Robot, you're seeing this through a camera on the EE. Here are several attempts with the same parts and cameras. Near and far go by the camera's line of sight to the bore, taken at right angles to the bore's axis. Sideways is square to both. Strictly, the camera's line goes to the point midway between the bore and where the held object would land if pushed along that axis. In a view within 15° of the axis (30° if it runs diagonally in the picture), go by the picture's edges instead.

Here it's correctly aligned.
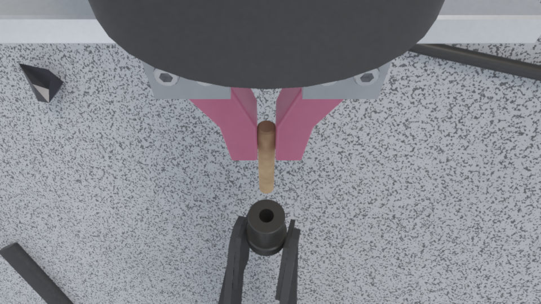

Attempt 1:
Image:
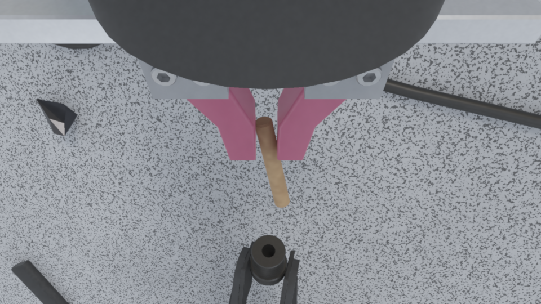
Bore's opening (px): [268, 250]

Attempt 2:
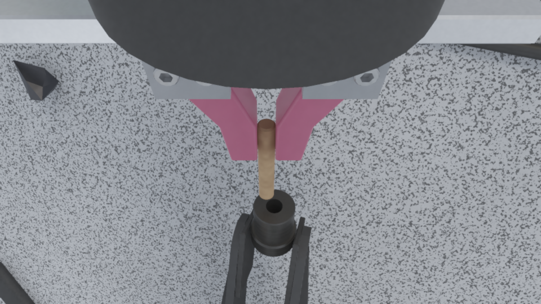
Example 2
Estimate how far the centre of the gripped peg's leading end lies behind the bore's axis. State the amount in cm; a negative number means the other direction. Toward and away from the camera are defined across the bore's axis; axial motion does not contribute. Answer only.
0.08
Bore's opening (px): [274, 206]

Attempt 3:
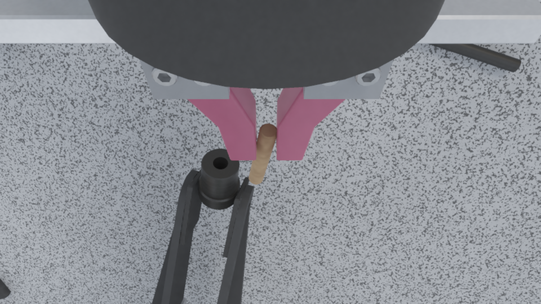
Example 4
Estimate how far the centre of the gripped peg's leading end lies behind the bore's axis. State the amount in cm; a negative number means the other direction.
-1.25
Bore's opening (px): [220, 163]

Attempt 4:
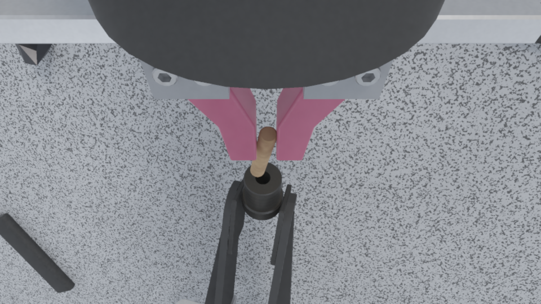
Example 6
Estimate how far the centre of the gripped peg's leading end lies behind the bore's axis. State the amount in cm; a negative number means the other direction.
-0.37
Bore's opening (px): [262, 177]

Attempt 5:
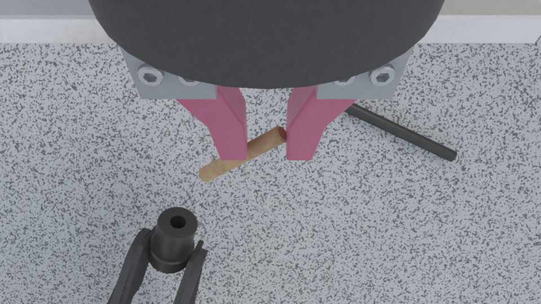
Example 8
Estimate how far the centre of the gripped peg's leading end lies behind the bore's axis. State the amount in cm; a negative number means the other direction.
-0.07
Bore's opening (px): [178, 222]

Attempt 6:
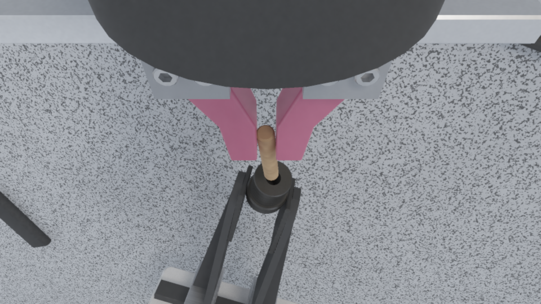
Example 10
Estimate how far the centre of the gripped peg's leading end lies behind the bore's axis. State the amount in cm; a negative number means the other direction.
-0.32
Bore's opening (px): [273, 177]

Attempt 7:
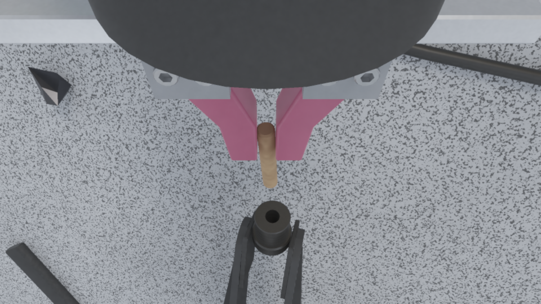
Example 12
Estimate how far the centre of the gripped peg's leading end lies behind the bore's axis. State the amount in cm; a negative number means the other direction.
0.06
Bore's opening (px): [272, 216]
